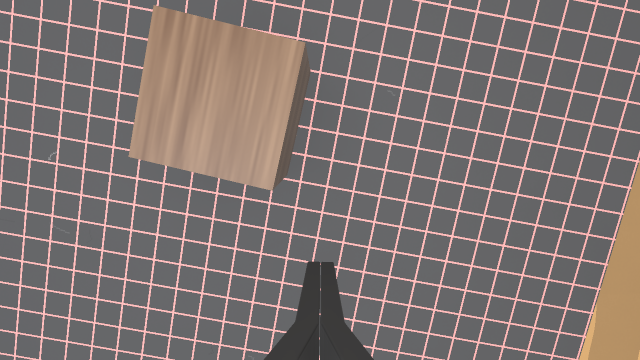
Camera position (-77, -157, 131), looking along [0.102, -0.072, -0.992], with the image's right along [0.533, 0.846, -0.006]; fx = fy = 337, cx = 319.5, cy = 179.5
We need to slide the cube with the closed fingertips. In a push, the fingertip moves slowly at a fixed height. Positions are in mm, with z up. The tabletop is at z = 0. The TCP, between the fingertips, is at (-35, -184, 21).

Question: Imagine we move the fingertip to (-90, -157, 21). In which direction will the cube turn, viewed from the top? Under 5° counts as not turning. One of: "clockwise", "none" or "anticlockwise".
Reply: anticlockwise

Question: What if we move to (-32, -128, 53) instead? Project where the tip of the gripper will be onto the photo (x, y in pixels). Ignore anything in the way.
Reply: (528, 232)
